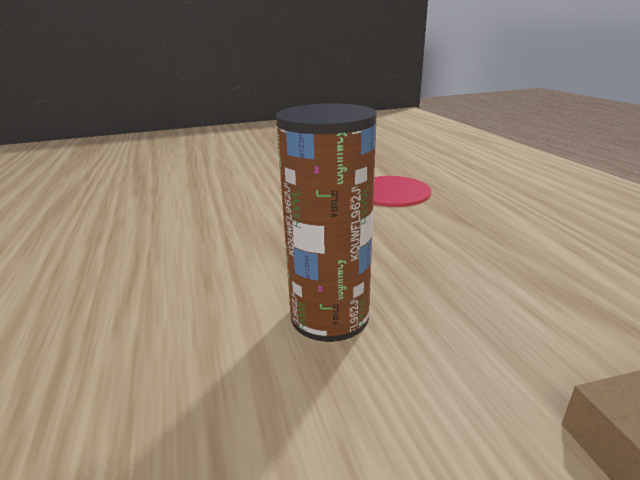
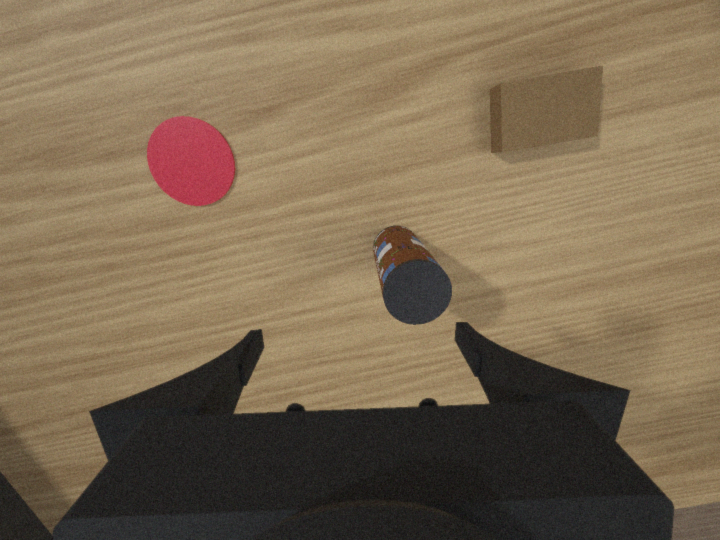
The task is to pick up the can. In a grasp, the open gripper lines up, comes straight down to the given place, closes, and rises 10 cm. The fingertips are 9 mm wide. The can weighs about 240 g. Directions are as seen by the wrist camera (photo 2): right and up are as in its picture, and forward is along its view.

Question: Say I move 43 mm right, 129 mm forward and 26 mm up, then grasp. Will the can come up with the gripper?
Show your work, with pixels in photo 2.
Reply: Open fingertips: [360, 274] and [460, 271]
Their height above the table: 105 mm
Way in: clear.
The fingers overlap it by 29 mm from their tips.
Width at the pads: 52 mm
Once gripped, the pads press on it about 5° from head-on.
Weight: about 240 g
Center of mass: [404, 266], 7 mm horizontally from the middle of where it's gripped
The pads can hold that.
Answer: Yes.

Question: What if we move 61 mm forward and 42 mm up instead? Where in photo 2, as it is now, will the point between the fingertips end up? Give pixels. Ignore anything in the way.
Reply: [359, 249]

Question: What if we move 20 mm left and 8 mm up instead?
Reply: [314, 316]

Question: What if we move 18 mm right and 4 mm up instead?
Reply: [399, 324]

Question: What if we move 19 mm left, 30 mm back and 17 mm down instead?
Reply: [304, 399]

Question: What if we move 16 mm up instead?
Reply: [359, 298]

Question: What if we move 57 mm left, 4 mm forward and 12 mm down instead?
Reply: [234, 359]

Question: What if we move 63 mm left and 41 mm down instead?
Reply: [218, 426]

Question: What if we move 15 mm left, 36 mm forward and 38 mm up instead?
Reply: [332, 252]
